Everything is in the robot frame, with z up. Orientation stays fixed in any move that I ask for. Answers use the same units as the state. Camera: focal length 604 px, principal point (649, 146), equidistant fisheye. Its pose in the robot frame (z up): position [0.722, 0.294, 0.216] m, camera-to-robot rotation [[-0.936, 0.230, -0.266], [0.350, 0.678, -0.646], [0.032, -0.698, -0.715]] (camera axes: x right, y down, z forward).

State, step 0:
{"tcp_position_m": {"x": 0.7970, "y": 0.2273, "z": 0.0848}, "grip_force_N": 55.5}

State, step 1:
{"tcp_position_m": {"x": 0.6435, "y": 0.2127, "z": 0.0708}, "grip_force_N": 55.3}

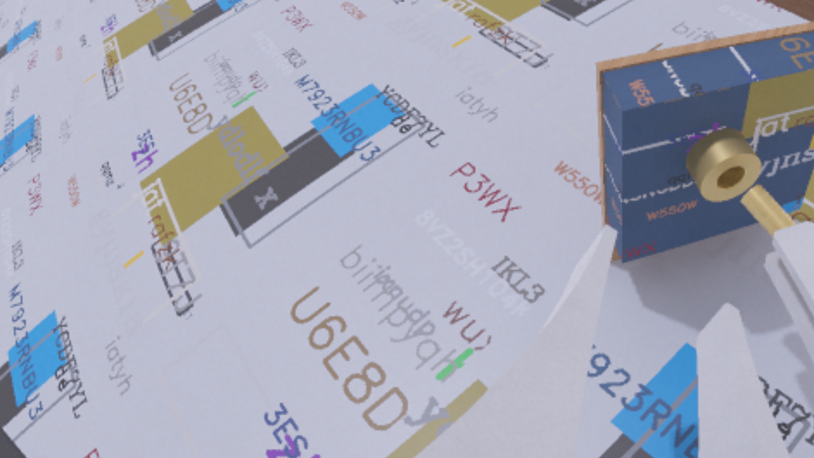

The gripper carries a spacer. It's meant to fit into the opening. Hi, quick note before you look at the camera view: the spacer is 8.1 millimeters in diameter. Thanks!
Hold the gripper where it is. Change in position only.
{"x": 0.0000, "y": 0.0000, "z": 0.0000}
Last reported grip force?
55.3 N
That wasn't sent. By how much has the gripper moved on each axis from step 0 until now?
{"x": -0.1535, "y": -0.0146, "z": -0.0140}
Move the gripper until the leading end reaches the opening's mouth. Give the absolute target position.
{"x": 0.6465, "y": 0.2051, "z": 0.0706}
